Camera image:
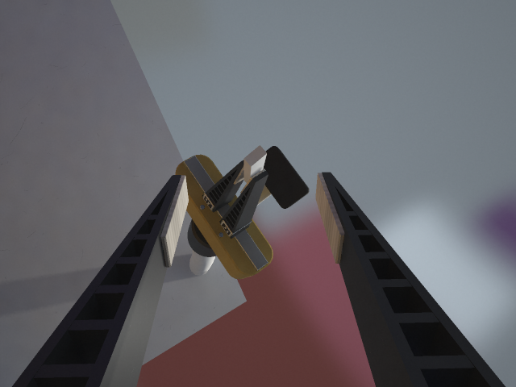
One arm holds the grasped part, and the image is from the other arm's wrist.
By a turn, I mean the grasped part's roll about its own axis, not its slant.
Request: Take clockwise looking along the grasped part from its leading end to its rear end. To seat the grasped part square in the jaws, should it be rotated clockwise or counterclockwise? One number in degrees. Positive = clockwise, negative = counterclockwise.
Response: 6
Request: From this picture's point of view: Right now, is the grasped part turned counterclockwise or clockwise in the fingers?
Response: Counterclockwise
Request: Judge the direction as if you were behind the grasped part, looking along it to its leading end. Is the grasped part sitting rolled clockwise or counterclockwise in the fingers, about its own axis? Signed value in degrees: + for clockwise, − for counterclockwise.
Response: 6
